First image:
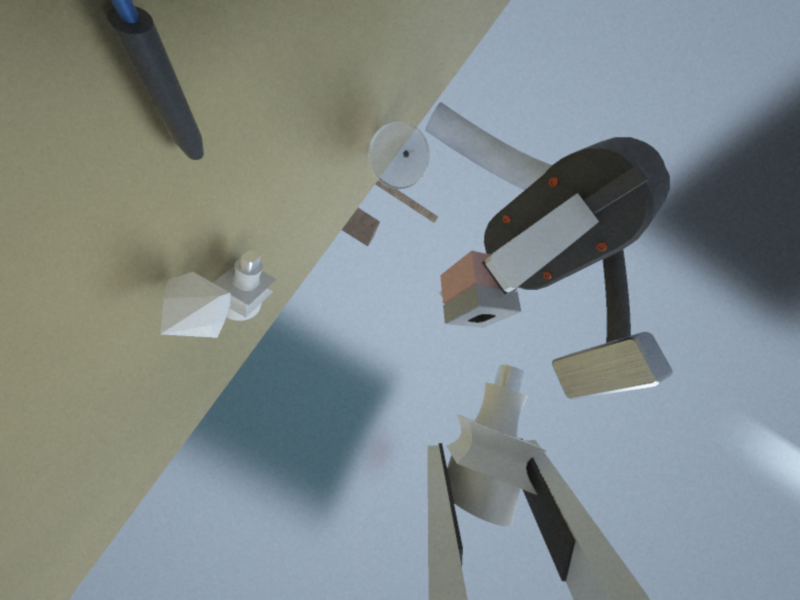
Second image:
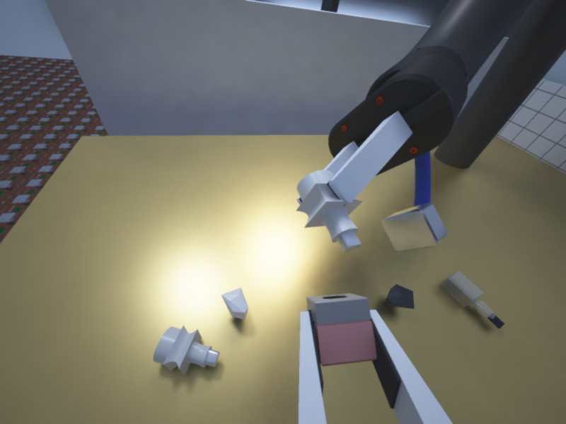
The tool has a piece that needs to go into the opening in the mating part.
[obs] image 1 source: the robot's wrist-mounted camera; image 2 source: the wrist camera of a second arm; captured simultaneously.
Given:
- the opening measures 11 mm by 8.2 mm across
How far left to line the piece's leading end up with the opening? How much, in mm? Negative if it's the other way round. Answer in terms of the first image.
+7.9
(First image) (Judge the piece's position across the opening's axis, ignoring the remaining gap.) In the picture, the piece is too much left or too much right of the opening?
Too much right
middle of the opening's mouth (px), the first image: (481, 318)
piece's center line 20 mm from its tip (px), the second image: (334, 216)
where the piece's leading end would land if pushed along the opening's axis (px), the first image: (501, 308)
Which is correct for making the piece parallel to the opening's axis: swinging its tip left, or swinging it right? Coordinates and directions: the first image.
left
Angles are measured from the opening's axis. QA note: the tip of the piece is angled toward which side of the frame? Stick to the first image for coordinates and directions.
Right
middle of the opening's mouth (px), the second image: (334, 297)
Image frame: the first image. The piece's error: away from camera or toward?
Toward the camera.
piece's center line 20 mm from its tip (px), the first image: (495, 426)
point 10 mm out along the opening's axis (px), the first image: (484, 342)
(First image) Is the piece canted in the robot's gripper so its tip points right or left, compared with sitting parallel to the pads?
right
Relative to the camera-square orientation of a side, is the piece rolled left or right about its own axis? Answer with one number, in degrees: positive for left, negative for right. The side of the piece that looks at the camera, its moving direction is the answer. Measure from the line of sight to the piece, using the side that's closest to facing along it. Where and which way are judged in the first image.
-16
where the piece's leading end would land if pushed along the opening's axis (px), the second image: (359, 294)
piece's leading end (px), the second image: (352, 248)
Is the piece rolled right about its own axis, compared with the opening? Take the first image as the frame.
no
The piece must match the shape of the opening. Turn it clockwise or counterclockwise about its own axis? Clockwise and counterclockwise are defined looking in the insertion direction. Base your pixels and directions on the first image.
clockwise
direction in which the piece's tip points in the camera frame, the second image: [0.34, 0.80, -0.49]
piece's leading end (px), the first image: (511, 368)
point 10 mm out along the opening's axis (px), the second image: (331, 275)
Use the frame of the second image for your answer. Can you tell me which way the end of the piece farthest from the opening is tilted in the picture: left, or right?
Left
